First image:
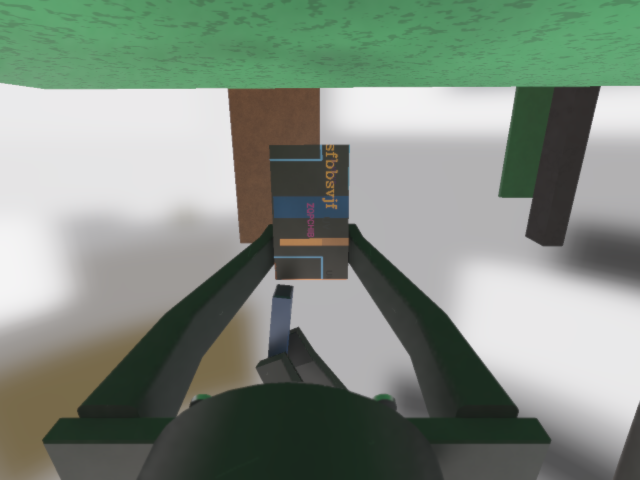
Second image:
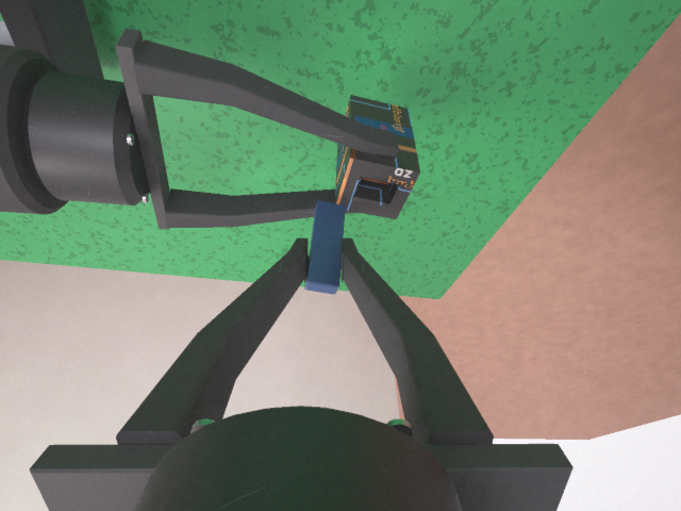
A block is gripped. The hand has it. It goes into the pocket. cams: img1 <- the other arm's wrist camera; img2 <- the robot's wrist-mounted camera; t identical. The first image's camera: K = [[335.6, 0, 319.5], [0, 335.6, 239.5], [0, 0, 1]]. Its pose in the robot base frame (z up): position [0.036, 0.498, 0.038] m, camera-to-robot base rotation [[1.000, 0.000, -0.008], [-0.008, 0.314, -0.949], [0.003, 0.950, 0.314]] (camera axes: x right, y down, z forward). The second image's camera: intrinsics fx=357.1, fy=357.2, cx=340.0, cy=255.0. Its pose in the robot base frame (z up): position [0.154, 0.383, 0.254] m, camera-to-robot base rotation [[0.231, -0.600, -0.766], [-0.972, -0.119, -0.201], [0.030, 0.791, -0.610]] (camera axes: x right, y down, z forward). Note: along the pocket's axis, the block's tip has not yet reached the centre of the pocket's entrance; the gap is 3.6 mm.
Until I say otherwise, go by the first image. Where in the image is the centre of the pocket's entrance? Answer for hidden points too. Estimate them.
(312, 266)

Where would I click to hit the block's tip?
(283, 290)

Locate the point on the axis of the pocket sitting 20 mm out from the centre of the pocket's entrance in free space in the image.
(313, 300)

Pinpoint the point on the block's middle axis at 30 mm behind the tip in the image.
(278, 345)

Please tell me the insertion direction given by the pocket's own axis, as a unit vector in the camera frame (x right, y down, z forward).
[-0.01, -0.96, -0.26]

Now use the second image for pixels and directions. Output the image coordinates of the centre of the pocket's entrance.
(376, 192)

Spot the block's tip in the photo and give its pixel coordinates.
(330, 206)

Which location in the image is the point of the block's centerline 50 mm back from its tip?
(321, 286)

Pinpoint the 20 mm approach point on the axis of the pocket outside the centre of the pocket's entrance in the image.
(378, 218)

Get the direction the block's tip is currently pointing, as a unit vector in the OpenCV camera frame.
[0.07, -0.84, 0.54]

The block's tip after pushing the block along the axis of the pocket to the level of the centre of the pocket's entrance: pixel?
(330, 202)

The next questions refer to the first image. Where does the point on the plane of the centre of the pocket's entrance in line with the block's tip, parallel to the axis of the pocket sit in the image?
(283, 283)

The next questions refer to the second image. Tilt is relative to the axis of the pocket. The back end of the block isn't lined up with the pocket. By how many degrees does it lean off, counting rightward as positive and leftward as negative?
-3°

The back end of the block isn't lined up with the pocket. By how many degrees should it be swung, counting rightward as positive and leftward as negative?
+3°

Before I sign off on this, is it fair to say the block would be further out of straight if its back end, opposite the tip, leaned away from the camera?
Yes

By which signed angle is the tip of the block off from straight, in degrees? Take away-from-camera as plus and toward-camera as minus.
-6°

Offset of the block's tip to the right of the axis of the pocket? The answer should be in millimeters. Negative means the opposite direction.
-25.5

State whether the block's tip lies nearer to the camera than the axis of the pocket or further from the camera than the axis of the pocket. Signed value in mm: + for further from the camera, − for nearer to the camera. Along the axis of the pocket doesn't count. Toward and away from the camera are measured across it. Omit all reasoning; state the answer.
7.0

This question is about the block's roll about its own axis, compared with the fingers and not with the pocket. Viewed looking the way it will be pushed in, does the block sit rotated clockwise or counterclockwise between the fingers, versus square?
clockwise
